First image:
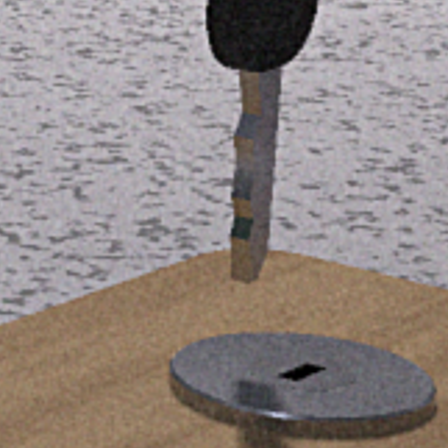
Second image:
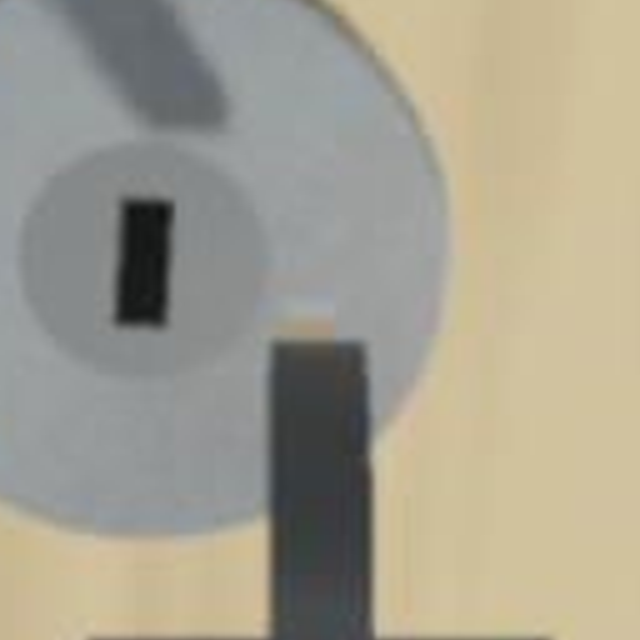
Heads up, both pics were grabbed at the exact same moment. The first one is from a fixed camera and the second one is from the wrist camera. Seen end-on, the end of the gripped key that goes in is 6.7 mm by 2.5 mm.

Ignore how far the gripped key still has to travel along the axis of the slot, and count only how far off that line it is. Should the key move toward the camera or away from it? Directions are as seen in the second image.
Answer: away
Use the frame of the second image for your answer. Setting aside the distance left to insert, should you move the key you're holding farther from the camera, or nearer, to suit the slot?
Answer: Farther
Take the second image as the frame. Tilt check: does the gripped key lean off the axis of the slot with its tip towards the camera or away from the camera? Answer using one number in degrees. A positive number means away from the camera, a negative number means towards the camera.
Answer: 0
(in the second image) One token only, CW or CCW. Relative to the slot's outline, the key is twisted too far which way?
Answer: CCW
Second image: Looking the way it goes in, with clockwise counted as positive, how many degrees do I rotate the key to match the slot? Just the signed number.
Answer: +4
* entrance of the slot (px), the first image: (301, 372)
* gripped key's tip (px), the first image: (243, 279)
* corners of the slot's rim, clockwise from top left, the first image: (276, 376), (306, 363), (327, 368), (296, 382)
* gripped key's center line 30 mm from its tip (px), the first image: (262, 33)
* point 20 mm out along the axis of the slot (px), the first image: (315, 209)
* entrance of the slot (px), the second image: (144, 263)
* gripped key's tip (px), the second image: (309, 318)
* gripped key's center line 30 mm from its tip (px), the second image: (316, 581)
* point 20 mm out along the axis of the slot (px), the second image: (124, 406)
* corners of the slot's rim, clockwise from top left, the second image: (120, 195), (175, 199), (167, 329), (113, 325)
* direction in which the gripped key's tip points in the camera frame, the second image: [0.00, -0.34, 0.94]
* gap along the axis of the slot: 9.8 mm
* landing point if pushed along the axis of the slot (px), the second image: (307, 254)
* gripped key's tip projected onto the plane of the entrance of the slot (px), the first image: (237, 358)
